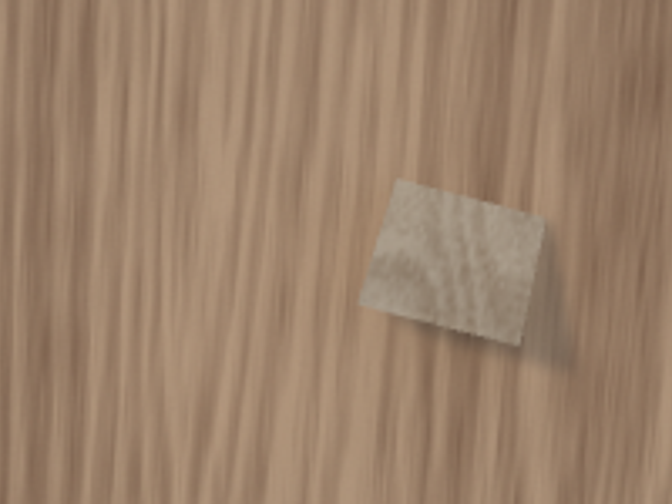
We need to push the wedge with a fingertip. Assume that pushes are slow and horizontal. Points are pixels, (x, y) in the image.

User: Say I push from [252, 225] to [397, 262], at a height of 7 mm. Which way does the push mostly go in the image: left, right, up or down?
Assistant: right

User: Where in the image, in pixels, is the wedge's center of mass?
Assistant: [451, 276]

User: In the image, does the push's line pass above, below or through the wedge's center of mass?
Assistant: Through it

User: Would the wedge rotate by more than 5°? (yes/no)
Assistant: no
